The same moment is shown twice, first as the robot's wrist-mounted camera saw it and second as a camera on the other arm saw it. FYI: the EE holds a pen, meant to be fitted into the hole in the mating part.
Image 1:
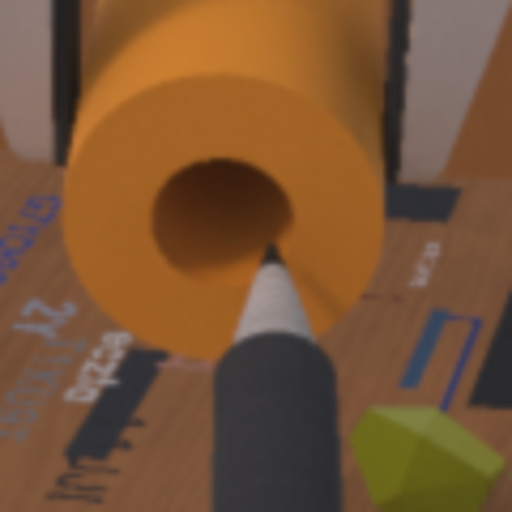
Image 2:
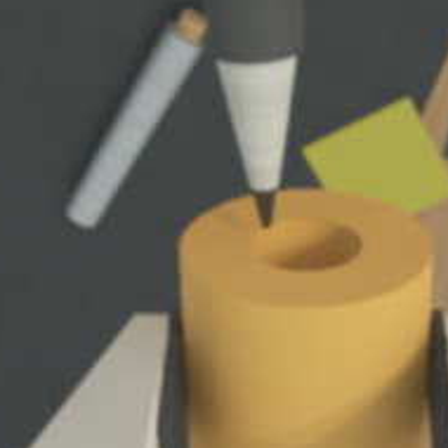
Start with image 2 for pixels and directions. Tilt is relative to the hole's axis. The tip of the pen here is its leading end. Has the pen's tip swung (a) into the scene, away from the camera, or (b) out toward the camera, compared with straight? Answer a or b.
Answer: b
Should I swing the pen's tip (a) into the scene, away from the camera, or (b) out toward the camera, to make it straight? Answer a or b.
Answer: a
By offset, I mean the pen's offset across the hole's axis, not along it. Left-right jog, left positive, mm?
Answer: -4 mm
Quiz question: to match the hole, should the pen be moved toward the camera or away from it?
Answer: Toward it
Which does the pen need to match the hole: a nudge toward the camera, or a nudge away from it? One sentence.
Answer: It needs a nudge toward the camera.
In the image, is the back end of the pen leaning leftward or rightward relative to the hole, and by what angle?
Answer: Leftward, 2°
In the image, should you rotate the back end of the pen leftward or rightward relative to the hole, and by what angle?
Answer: Rightward, 2°
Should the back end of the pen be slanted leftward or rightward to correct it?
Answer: It should be slanted rightward.
